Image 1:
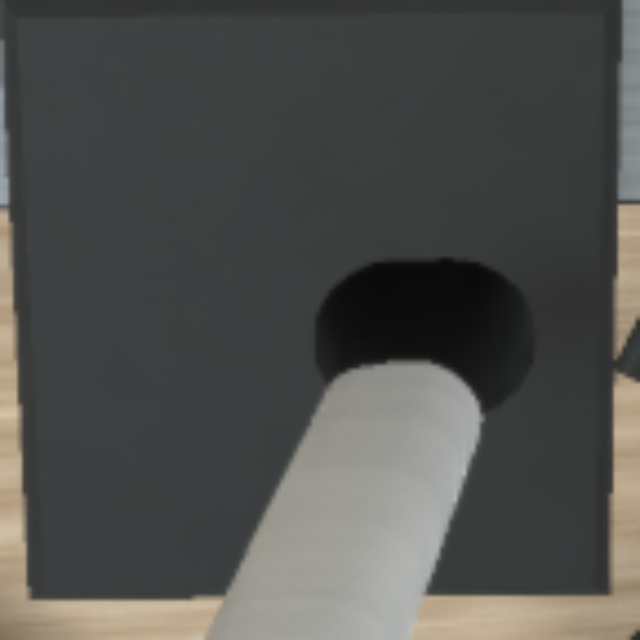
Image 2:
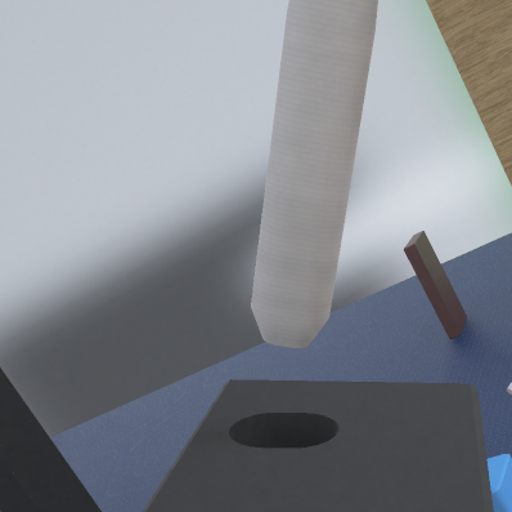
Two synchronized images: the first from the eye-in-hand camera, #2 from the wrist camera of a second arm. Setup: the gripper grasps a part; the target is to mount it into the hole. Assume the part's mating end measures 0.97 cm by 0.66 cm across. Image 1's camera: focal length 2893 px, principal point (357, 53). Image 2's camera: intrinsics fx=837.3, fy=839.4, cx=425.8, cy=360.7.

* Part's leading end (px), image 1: (410, 392)
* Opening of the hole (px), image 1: (424, 340)
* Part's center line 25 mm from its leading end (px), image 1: (336, 571)
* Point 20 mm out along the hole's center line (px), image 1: (433, 478)
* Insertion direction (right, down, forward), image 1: [0.00, -0.31, 0.95]
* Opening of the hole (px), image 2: (284, 429)
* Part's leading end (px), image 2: (286, 340)
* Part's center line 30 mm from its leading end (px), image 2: (320, 95)
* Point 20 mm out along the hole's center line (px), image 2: (277, 283)
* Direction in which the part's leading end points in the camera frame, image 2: [-0.19, 0.91, 0.37]
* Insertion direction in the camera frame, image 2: [-0.01, 0.94, 0.34]
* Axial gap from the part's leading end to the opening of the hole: 13.2 mm
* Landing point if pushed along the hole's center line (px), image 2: (290, 437)
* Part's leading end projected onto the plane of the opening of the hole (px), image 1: (406, 307)
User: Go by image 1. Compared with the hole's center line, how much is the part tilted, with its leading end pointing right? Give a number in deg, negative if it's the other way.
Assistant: +10
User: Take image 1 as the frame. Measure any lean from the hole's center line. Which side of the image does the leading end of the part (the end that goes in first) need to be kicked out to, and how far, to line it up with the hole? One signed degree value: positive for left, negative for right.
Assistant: 10°
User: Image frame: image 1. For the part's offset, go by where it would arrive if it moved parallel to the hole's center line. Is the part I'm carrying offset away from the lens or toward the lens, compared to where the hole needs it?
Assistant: It's offset toward the lens.
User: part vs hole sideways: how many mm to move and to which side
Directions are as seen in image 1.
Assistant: 1.1 mm, right
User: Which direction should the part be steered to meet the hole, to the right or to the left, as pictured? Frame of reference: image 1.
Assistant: It should be steered to the right.
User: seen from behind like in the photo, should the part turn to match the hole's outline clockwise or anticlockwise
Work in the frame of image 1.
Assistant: clockwise
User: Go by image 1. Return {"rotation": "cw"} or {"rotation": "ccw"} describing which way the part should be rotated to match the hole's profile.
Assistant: {"rotation": "cw"}
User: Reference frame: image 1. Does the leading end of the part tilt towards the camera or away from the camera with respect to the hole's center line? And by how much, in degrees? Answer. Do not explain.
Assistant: Away, 3°
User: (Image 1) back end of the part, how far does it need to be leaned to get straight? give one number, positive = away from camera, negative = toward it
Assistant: +3°
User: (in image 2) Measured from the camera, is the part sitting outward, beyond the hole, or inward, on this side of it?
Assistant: Inward
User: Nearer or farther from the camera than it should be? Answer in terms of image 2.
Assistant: nearer
